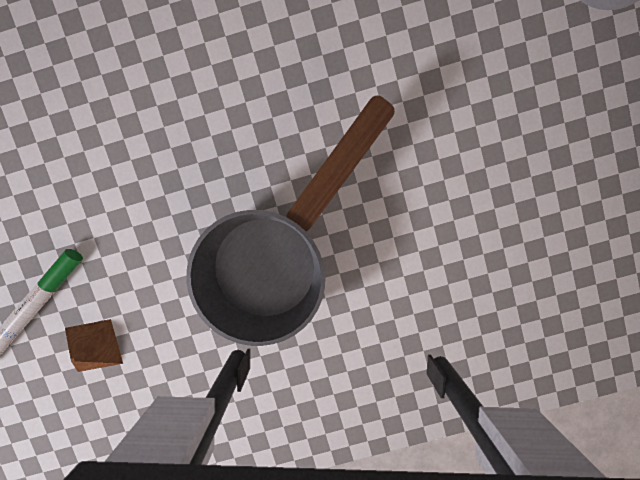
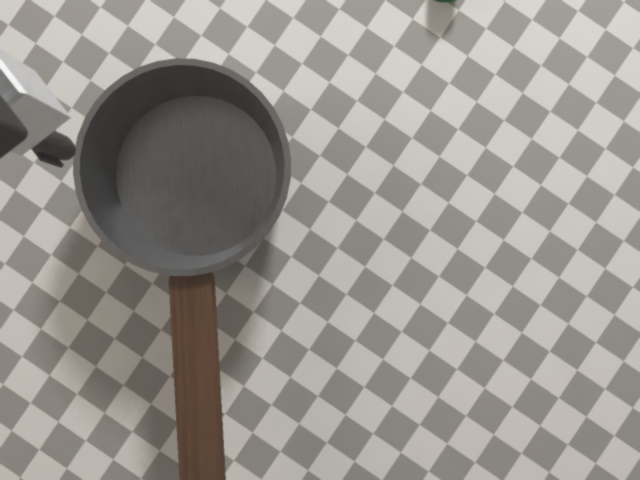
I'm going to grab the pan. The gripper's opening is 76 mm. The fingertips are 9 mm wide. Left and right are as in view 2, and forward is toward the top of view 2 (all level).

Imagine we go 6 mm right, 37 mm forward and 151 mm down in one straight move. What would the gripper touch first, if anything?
Nothing
